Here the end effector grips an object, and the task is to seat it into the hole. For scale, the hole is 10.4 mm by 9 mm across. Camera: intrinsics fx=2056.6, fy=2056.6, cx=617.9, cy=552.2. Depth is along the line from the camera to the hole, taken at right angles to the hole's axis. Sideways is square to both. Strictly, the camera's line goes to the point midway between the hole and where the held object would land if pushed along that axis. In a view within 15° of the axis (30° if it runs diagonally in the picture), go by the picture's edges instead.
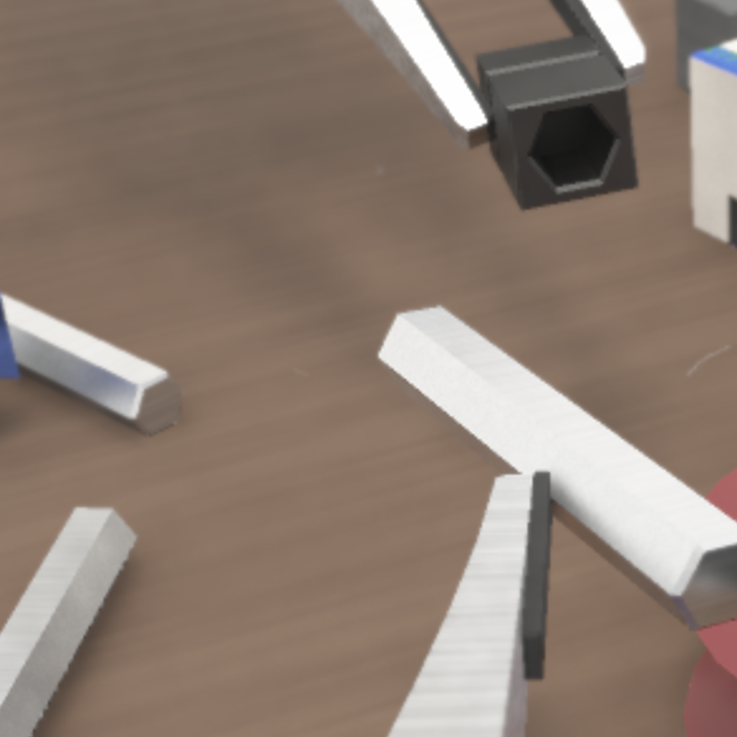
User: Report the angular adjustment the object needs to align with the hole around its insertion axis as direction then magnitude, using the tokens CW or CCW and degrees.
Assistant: CCW 9

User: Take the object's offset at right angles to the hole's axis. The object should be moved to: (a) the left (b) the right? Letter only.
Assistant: b

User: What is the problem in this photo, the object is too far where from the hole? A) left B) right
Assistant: A

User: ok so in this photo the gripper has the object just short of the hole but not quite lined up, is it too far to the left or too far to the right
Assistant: too far to the left

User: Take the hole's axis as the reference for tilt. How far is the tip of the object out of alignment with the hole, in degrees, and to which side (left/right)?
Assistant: 17 degrees, left
